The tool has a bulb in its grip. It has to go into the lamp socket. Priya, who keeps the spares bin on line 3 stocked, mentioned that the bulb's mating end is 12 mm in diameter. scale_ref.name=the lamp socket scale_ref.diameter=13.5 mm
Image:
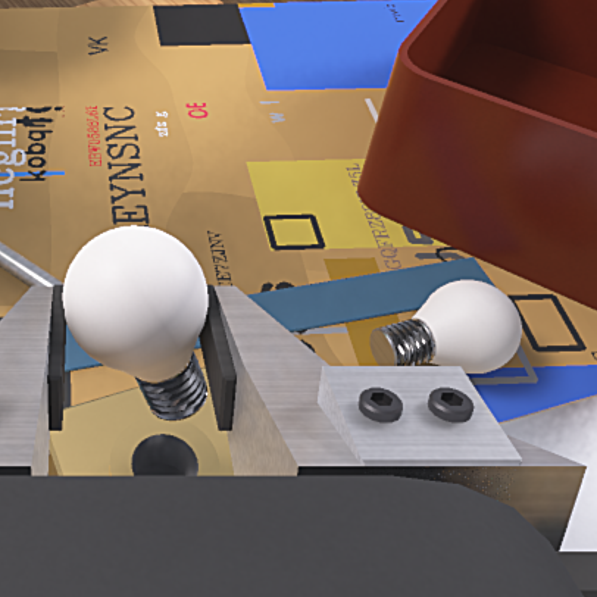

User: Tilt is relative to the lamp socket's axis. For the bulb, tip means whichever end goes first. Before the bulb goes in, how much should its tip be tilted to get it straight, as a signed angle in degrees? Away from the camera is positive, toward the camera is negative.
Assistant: +3°
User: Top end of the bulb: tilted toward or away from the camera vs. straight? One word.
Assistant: away
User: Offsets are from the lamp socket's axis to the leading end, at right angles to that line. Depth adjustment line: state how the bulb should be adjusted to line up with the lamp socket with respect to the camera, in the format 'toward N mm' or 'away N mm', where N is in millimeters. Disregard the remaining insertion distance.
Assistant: toward 4 mm
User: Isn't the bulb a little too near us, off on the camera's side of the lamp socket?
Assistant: No
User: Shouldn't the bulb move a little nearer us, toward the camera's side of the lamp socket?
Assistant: Yes
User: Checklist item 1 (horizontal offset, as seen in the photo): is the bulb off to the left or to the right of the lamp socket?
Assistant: Right
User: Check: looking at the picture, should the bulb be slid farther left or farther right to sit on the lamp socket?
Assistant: Farther left
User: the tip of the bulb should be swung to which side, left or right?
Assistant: left
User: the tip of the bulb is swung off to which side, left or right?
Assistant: right
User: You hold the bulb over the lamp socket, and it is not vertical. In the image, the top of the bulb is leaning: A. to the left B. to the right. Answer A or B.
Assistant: A
